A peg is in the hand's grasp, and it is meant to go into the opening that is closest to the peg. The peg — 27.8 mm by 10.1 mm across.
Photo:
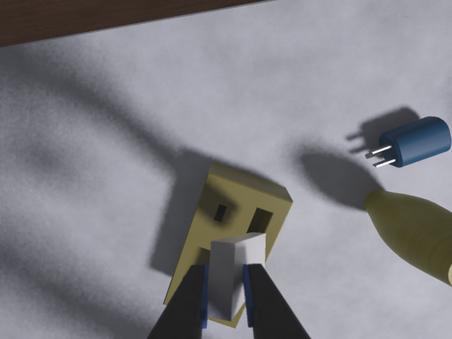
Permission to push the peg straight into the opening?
No. Swing the peg's back end 9° right and 28° away from the camera, pivoting on its tip. Twist it 20° clockwise, as seen from its back end. Shift the peg 2.1 mm right and 4.7 mm toward the camera. Then guide it straight in.
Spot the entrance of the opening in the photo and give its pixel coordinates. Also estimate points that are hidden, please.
[257, 226]
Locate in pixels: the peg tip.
[258, 251]
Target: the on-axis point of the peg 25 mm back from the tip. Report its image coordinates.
[252, 256]
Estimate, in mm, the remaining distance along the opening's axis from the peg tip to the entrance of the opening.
30.6 mm
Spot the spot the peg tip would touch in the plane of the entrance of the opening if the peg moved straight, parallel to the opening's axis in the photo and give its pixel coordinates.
[256, 231]
